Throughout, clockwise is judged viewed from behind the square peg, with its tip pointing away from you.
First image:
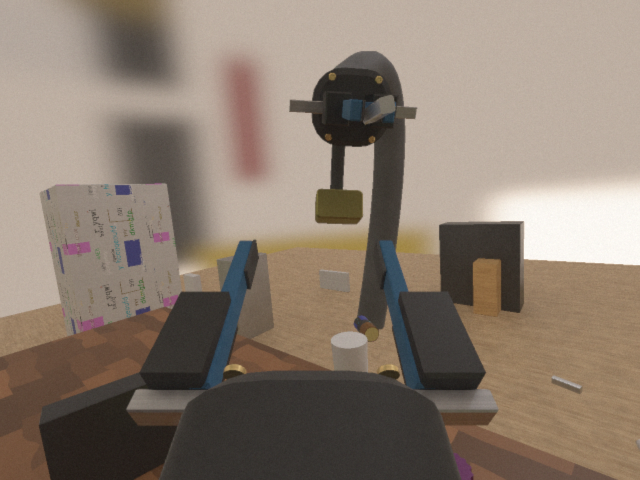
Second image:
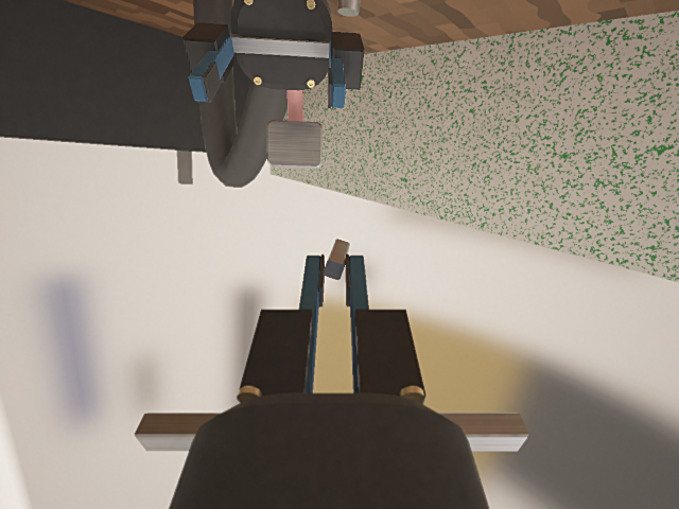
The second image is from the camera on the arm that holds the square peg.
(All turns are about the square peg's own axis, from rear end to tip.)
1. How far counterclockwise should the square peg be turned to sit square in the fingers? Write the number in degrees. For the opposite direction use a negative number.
18

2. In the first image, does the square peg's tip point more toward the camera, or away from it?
Toward
